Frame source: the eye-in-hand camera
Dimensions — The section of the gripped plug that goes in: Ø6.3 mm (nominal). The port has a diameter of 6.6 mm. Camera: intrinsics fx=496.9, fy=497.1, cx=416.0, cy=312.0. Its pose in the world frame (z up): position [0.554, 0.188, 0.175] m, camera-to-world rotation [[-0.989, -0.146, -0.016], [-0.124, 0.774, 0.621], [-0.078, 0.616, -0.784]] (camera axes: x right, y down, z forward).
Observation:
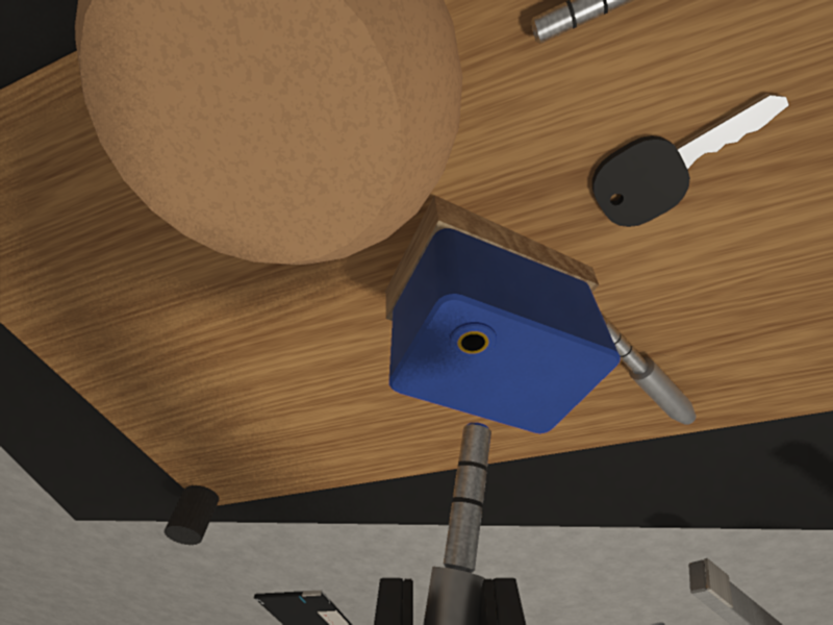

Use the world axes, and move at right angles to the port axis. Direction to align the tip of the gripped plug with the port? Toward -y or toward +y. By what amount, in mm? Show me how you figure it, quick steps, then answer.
Move to the right ≈ 1.3 mm, along [-0.96, -0.28, -0.07]
Move away from the viewer ≈ 0.0 mm, along [-0.27, 0.96, -0.05]
y: 1.3 × -0.28 + 0.0 × 0.96 = -0.4 mm
=> -y, 0.4 mm
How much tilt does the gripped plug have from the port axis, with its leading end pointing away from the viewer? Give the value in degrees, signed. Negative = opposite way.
-17
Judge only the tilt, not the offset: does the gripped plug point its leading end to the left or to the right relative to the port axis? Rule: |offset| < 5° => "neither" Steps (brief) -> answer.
Leading end at (477, 425)
30 mm back along its center line: (458, 572)
If it were straight, that would be at (493, 562)
The difference has a component of 38.1 px to the left
At about 5.33 px/mm, that's 38.1 / 5.33 = 7.1 mm
Its tail end leans asin(7.1 / 30) = 14° that way, so its leading end points to the right
=> Right
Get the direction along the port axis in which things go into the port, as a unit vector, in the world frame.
[0.08, -0.03, -1.00]
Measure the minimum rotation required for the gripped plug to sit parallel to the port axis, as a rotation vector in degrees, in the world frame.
[19, -9, 2]
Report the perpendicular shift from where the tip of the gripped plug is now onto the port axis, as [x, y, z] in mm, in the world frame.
[-1.2, -0.3, -0.1]
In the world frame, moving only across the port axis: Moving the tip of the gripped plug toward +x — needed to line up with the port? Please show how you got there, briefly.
Move to the right ≈ 1.3 mm, along [-0.96, -0.28, -0.07]
Move away from the viewer ≈ 0.0 mm, along [-0.27, 0.96, -0.05]
x: 1.3 × -0.96 + 0.0 × -0.27 = -1.2 mm
=> No
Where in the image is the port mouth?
(473, 342)
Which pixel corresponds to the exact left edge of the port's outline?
(460, 343)
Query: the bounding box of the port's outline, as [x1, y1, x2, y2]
[460, 333, 485, 351]
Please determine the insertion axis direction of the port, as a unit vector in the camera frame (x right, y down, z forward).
[0.00, -0.65, 0.76]
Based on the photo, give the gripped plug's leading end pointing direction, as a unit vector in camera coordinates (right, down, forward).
[0.19, -0.84, 0.51]
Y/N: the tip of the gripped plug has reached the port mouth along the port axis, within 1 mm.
No
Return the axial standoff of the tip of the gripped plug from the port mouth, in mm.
27.1 mm
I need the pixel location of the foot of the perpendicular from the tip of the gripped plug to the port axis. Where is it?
(483, 425)
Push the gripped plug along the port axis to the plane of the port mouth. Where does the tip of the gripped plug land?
(468, 343)
